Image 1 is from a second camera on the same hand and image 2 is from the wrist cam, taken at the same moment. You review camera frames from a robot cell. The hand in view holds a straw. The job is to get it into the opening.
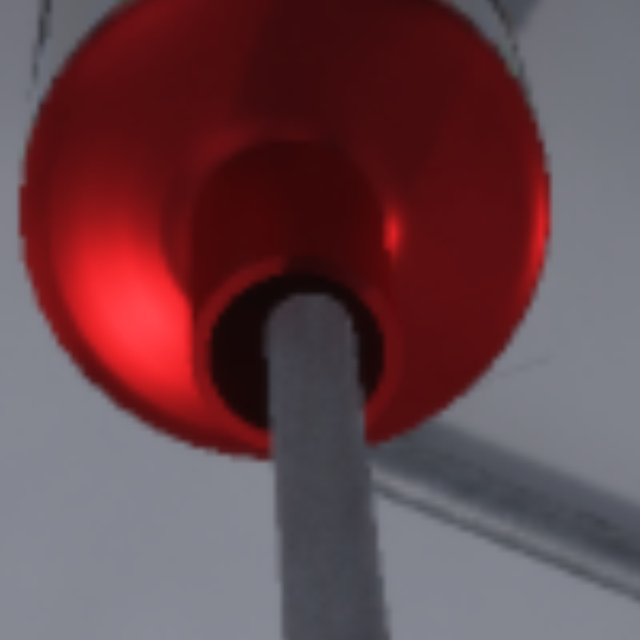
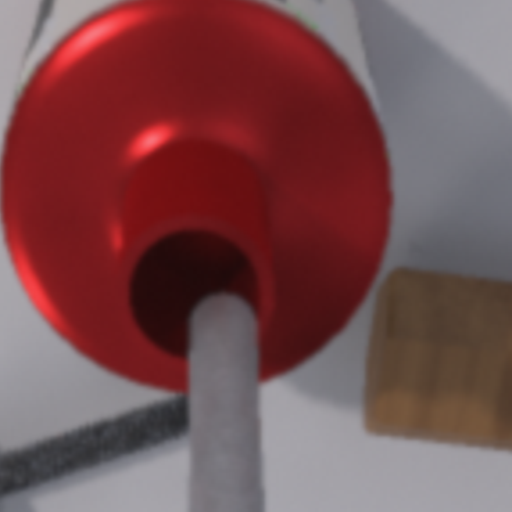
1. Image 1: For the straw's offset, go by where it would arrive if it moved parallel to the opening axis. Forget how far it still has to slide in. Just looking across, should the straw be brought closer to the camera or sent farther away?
farther away

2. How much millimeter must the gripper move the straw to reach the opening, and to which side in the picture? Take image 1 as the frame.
1 mm to the left
